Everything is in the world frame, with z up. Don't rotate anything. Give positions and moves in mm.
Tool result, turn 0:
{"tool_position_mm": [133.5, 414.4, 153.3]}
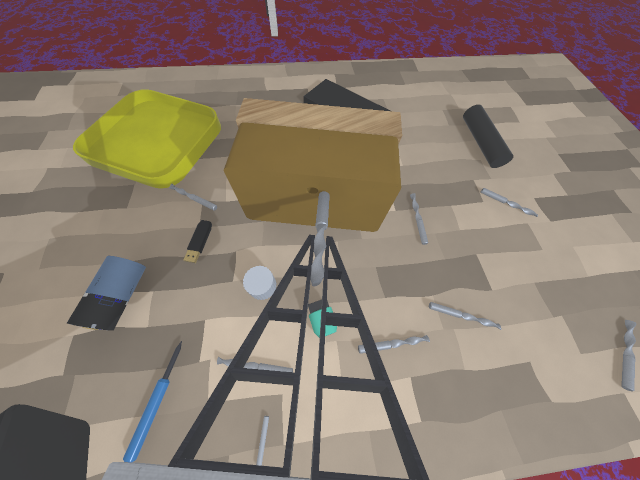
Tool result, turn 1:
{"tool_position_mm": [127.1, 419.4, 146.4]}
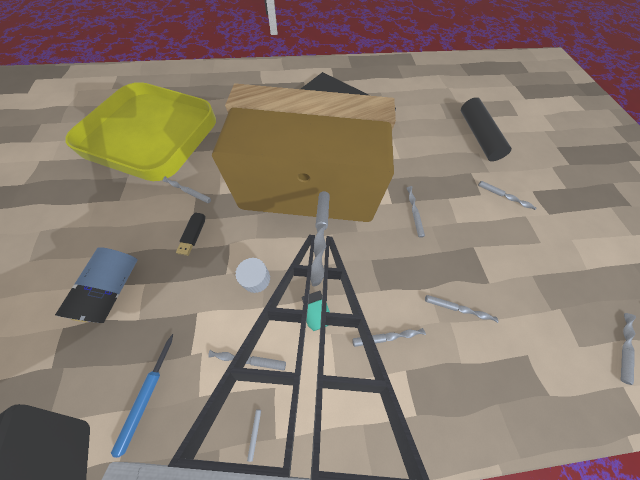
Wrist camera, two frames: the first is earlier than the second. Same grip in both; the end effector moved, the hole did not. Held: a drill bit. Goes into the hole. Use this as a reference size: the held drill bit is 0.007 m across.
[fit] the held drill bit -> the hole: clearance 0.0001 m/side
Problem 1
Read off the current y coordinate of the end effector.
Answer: 419.4
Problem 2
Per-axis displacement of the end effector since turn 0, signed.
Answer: [-6.4, 5.0, -6.9]
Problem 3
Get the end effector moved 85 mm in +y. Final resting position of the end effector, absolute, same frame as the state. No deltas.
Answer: [127.1, 504.4, 146.4]
